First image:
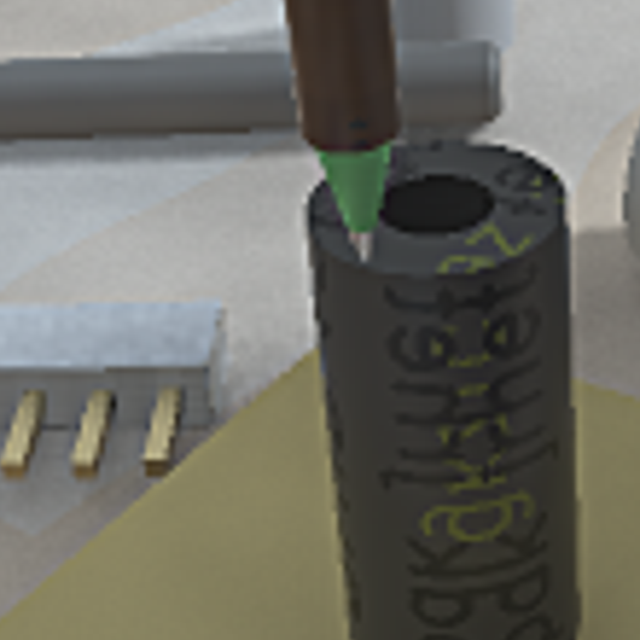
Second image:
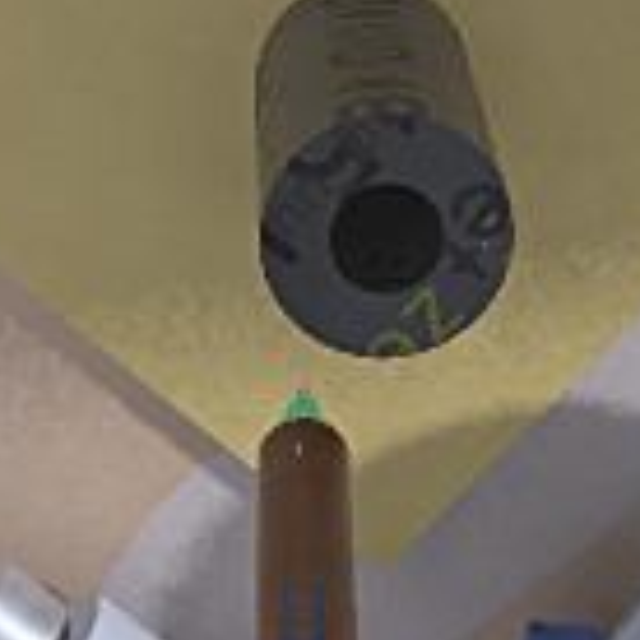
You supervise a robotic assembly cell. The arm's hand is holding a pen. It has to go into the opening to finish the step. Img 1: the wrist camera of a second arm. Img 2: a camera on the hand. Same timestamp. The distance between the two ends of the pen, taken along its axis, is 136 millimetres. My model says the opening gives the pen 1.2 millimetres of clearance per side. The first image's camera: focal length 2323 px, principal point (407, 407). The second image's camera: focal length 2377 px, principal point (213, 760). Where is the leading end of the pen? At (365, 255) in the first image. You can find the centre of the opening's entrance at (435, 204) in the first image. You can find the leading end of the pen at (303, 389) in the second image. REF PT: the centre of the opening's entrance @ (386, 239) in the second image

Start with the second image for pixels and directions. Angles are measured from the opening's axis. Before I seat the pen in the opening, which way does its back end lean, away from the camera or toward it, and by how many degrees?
Away from the camera, by 5 degrees.
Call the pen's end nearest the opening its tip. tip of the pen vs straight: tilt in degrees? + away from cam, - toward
-5°
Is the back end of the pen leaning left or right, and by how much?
Left, 2°
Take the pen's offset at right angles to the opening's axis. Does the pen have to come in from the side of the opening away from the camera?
Yes
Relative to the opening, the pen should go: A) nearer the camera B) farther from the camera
A
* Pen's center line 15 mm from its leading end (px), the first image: (348, 100)
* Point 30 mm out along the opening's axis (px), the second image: (407, 370)
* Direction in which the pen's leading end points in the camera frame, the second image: [0.03, -0.60, 0.80]
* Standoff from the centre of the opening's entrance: 4 mm
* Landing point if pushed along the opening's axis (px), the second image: (302, 373)
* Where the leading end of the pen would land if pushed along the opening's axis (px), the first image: (369, 293)
